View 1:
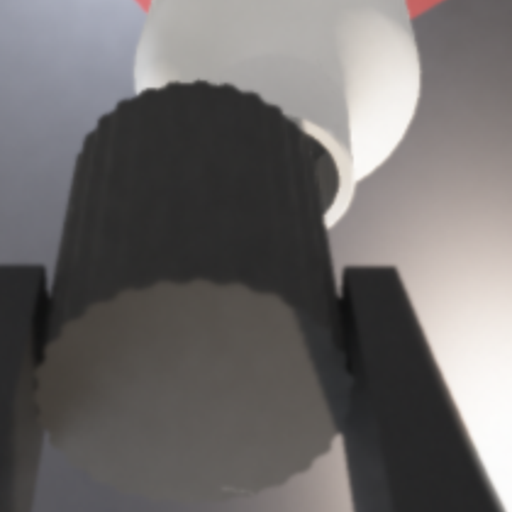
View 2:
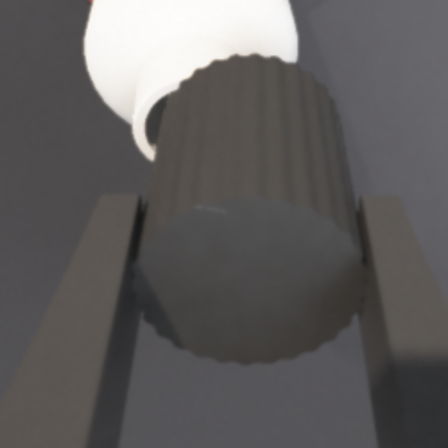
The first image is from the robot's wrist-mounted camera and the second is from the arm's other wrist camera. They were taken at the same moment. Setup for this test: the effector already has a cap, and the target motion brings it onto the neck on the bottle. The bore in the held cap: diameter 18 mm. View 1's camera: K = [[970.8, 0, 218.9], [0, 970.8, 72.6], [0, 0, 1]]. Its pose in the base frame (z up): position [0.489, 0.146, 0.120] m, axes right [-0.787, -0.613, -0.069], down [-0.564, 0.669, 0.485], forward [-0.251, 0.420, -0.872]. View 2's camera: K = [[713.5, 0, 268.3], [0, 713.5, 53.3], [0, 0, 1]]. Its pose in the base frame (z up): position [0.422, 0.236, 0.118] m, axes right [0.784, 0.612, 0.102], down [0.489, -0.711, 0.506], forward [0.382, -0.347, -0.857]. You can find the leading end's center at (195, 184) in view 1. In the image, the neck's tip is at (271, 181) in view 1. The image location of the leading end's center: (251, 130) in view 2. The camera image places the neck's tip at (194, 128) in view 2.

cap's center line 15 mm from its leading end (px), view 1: (194, 290)
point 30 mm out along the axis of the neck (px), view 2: (198, 312)
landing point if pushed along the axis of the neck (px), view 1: (196, 177)
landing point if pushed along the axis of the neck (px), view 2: (250, 125)
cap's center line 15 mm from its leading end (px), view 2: (250, 207)
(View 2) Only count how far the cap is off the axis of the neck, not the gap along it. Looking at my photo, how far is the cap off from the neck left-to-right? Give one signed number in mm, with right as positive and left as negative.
+7 mm
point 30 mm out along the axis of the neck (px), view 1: (262, 424)
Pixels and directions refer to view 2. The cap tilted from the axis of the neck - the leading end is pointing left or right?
right
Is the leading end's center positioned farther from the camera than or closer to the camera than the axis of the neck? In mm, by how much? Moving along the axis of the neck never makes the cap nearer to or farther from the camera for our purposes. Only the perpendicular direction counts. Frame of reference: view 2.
0 mm
